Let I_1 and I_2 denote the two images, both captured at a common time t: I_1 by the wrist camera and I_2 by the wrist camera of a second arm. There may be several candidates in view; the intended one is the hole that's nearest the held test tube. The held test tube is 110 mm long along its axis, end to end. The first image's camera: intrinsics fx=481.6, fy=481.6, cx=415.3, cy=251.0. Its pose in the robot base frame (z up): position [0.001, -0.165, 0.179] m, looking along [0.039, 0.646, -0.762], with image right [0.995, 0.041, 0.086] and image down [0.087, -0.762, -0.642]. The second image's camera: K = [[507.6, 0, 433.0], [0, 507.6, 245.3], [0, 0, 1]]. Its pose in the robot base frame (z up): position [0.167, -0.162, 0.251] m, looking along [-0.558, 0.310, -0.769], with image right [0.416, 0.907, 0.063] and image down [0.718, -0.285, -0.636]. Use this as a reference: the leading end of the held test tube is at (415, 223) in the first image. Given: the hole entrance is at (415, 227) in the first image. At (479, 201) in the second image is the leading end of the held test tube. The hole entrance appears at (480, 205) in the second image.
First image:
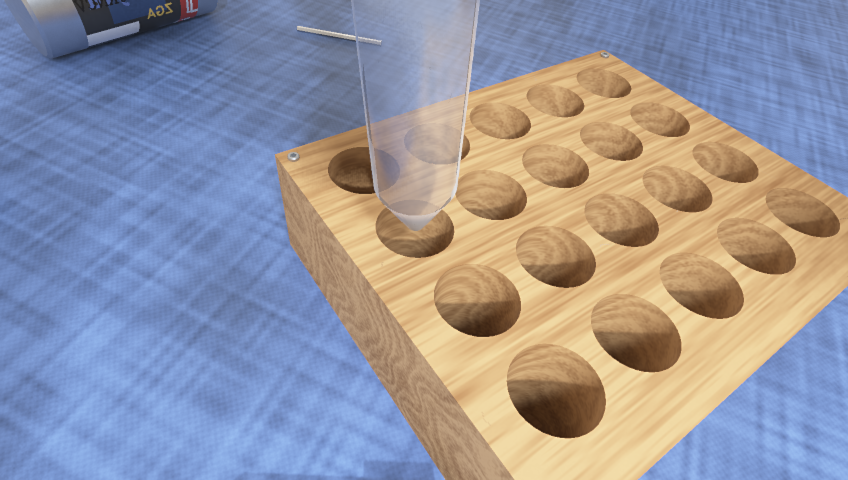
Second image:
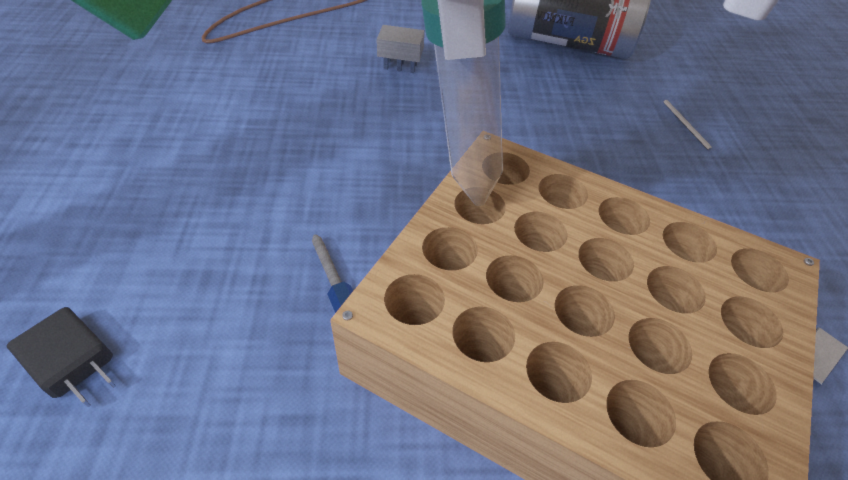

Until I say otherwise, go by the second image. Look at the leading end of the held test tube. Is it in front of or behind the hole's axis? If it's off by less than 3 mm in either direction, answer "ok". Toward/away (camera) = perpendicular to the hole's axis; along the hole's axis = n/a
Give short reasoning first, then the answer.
The second image: bottom at (479, 201), hole at (480, 205)
The first image: bottom at (415, 223), hole at (415, 227)
Let g be the gap along the axis, d the offset away from the second image's camera, and s the offset to the right in the second image
s ≈ -0.6 mm
In the second image it looks 1.7 mm out along the axis: 0.71 g + 0.71 d = 1.7
In the first image it looks 0.0 mm across the axis (right is positive): -0.84 d + 0.54 s = 0.0
Solving: g = 2.8 mm, d = -0.4 mm
Answer: ok
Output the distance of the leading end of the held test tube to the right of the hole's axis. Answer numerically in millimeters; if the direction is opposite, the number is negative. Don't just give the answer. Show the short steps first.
Bottom at (479, 201), hole at (480, 205)
Gap along the axis ≈ 2.8 mm
Pushed straight in, it lands at (478, 205)
Its miss has a component of 1.1 px to the left
Scale that way ≈ 1.84 px/mm
Offset = 1.1 / 1.84 = 0.6 mm
Answer: -0.6
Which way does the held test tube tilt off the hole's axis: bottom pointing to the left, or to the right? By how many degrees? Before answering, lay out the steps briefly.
Bottom at (479, 201)
50 mm back along its center line: (473, 126)
If it were straight, that would be at (493, 125)
The difference has a component of 20.0 px to the left
At about 2.16 px/mm, that's 20.0 / 2.16 = 9.3 mm
Its tail end leans asin(9.3 / 50) = 11° that way, so its bottom points to the right
Answer: 11 deg right
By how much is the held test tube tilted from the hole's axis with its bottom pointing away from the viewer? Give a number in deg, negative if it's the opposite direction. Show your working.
Bottom at (479, 201)
50 mm back along its center line: (473, 126)
If it were straight, that would be at (493, 125)
The difference has a component of 2.5 px toward the viewer
At about 1.32 px/mm, that's 2.5 / 1.32 = 1.9 mm
Its tail end leans asin(1.9 / 50) = 2° that way, so its bottom points away from the viewer
Answer: 2
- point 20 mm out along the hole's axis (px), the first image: (420, 185)
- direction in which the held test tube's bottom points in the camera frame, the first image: [0.00, 0.50, 0.86]
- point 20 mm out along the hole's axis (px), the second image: (485, 177)
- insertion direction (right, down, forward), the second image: [-0.06, 0.64, 0.77]
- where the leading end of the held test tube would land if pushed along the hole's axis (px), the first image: (414, 228)
